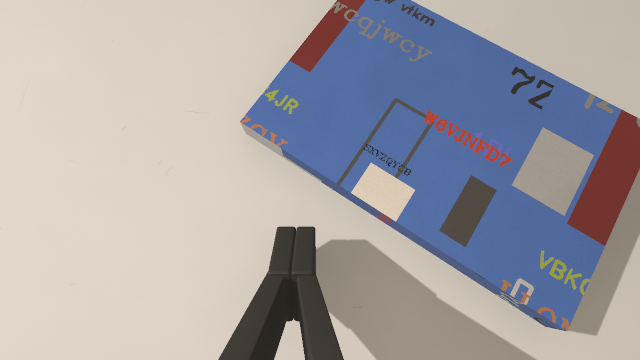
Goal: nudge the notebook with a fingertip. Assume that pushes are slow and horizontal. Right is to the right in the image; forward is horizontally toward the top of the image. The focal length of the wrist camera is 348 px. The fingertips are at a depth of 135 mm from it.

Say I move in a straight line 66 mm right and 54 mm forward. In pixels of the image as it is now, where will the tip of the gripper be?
[453, 120]

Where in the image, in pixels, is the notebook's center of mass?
[442, 131]

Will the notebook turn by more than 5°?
No.
